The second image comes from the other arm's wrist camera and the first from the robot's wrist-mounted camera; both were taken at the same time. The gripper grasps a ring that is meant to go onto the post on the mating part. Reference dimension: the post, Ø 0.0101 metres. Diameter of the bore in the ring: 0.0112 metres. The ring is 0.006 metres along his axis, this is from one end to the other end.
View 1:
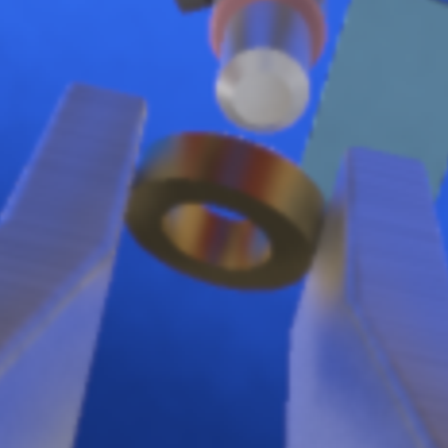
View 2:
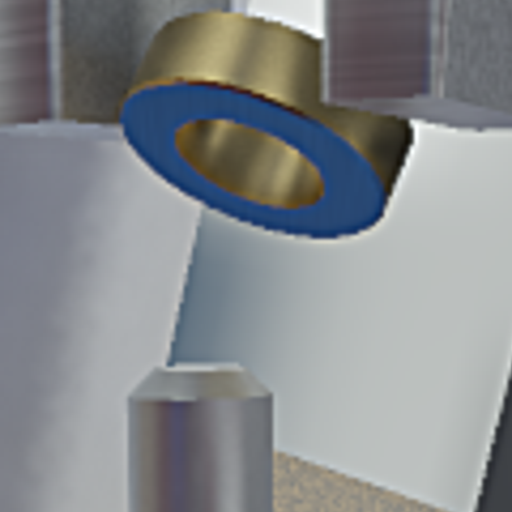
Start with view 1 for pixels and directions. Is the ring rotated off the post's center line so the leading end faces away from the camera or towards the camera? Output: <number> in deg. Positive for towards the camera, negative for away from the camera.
+30

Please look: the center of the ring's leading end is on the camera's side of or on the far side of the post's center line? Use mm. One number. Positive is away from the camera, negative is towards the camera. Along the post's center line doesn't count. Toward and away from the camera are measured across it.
+3.9

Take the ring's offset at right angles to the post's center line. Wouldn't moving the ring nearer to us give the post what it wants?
Yes

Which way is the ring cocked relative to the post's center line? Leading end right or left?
Right

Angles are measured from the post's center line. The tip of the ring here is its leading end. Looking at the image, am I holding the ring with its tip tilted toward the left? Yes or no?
No

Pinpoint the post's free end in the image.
[262, 98]

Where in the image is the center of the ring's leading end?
[232, 189]

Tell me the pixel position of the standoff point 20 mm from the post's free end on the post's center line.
[254, 183]

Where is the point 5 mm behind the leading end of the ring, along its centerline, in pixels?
[219, 229]

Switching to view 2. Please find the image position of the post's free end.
[199, 367]

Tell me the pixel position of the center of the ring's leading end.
[249, 165]

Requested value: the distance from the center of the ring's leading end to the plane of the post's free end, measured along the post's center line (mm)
14.2 mm

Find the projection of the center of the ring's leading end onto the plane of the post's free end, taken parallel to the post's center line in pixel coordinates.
[250, 364]

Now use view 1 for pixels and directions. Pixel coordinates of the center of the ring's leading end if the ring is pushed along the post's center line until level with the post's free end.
[239, 129]

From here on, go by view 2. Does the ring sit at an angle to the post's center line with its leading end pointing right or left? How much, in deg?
Left, 22°
